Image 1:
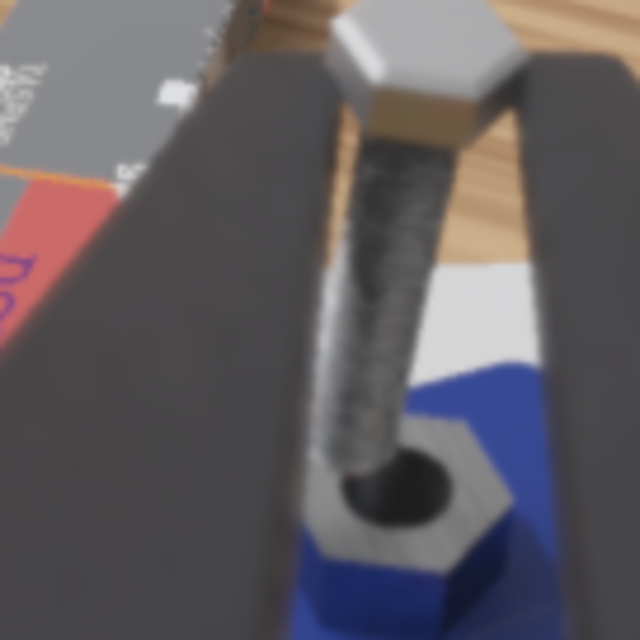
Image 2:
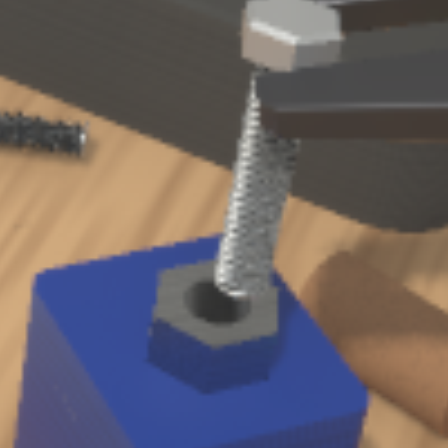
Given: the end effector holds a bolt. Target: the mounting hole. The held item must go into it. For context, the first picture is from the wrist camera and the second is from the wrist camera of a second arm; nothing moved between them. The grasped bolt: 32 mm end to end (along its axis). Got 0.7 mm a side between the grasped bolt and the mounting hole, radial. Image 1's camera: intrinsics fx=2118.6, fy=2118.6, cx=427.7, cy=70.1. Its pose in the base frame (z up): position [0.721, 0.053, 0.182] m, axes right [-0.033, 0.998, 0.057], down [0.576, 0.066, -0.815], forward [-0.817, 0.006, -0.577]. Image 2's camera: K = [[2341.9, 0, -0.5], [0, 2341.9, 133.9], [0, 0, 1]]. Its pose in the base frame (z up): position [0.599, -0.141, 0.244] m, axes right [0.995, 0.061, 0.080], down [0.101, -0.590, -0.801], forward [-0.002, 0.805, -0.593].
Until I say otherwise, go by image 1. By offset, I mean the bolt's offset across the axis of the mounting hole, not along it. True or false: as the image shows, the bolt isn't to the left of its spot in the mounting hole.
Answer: False

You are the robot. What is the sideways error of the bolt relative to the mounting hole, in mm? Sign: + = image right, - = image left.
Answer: -3.2 mm

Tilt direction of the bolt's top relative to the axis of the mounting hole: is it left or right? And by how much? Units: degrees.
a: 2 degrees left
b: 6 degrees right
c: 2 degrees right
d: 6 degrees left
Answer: b

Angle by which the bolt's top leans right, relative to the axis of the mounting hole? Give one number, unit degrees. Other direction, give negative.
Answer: 6

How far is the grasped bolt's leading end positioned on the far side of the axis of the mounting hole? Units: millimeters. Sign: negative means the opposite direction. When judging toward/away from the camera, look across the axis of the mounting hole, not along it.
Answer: -1.6

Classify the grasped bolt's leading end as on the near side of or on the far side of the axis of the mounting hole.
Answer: near side

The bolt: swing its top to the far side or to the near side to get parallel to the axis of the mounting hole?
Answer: far side

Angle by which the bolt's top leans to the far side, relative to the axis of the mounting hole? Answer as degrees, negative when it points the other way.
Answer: -2
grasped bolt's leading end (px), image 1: [349, 441]
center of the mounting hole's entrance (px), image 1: [397, 486]
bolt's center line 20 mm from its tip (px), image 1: [398, 201]
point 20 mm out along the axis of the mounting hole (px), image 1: [413, 249]
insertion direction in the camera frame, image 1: [-0.06, 0.82, 0.58]
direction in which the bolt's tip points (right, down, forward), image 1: [-0.16, 0.79, 0.60]
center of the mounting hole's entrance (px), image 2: [217, 301]
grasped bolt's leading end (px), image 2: [240, 283]
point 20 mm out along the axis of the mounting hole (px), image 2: [243, 154]
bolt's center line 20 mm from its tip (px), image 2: [273, 121]
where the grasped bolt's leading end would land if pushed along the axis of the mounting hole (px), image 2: [233, 322]
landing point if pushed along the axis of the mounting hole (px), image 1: [346, 502]
